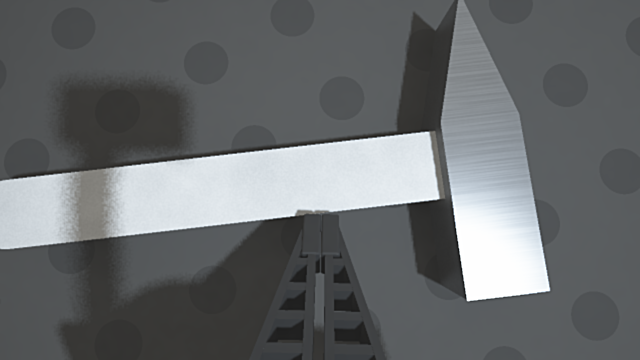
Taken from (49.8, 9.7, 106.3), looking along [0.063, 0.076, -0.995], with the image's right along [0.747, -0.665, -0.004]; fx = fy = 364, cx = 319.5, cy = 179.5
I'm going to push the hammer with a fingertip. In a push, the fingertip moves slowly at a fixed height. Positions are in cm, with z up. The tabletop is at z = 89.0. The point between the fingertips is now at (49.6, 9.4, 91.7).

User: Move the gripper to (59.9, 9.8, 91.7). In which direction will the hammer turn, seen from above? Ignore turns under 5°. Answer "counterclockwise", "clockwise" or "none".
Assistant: clockwise
